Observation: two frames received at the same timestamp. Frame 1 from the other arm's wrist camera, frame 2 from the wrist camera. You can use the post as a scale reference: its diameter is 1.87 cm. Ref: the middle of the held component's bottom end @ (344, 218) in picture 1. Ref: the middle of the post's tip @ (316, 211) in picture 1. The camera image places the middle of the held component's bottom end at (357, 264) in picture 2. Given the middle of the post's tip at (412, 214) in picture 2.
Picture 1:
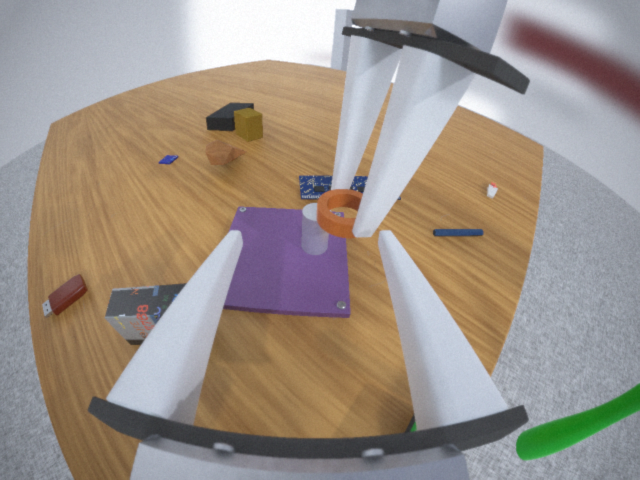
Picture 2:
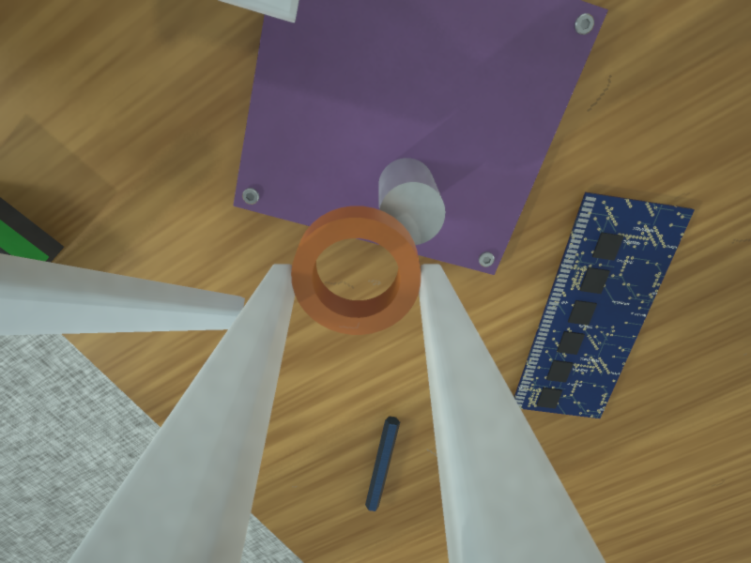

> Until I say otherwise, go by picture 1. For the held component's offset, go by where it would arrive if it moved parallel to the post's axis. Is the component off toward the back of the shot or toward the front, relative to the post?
Toward the front
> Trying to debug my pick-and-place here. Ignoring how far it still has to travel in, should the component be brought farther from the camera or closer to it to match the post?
Farther
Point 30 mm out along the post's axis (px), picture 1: (319, 171)
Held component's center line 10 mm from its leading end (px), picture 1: (347, 205)
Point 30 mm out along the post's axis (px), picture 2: (420, 256)
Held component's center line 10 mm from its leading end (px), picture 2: (356, 279)
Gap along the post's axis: 4.6 mm
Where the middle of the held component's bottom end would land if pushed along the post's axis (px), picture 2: (357, 257)
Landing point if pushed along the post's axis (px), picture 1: (344, 224)
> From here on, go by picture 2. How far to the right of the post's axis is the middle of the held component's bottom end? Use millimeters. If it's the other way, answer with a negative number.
-16.2
